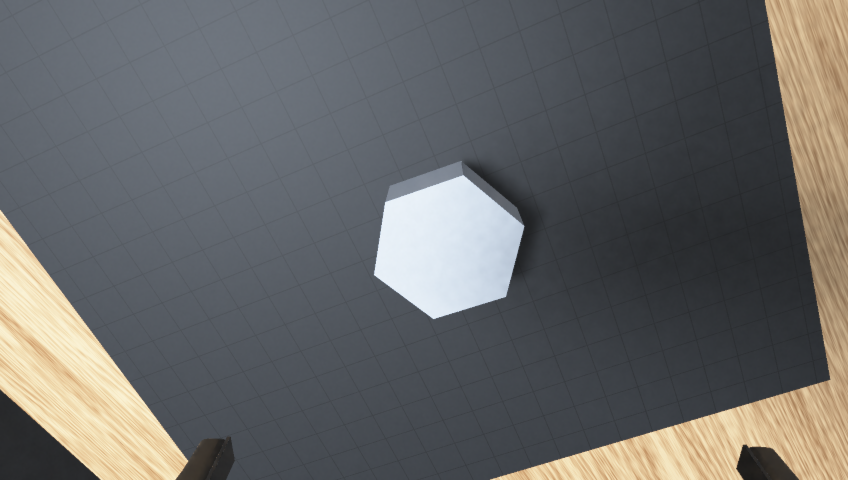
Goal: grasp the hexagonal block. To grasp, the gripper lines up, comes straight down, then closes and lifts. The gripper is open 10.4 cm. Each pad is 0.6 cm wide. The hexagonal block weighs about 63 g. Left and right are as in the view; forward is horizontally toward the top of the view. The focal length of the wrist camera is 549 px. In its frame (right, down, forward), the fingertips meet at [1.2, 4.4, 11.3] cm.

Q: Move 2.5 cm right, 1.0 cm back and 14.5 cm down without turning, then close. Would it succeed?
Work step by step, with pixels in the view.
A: Open fingertips: [400, 233] and [628, 234]
Their height above the table: 0.5 cm
Way in: a finger hits the hexagonal block at [397, 254].
Answer: No.
